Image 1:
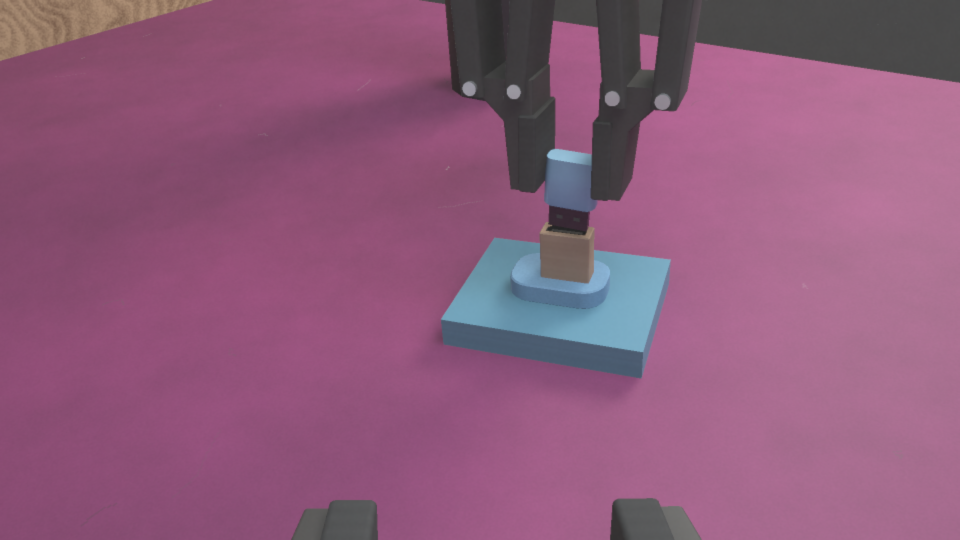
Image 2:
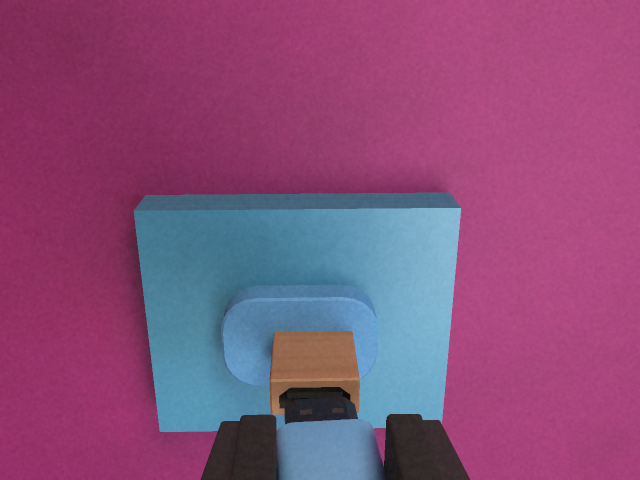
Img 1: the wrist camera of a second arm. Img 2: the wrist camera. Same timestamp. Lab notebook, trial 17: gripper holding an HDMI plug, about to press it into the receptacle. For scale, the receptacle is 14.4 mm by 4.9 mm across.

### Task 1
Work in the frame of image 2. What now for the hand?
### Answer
Tilt the HDMI plug's back end 4° to the left, pivoting on its tip. Move the HDMI plug 0.9 mm to the left and 0.6 mm toward the viewer. Then push it straight in.
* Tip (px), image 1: [568, 225]
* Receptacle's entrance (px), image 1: [566, 229]
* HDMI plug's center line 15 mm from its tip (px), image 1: [571, 188]
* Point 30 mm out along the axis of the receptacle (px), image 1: [566, 152]
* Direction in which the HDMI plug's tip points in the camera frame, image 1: [0.00, 0.82, 0.57]
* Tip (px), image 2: [319, 406]
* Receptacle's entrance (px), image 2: [314, 397]
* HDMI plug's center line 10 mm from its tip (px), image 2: [324, 441]
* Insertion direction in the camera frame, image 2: [-0.03, -0.37, 0.93]
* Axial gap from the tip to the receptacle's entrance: 2.3 mm
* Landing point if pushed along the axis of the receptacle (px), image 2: [319, 399]
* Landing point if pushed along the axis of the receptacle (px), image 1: [568, 230]
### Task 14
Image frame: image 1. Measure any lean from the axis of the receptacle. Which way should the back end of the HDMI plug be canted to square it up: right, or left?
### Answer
It should be canted left.
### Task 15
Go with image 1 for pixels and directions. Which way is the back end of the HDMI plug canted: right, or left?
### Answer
It's canted right.
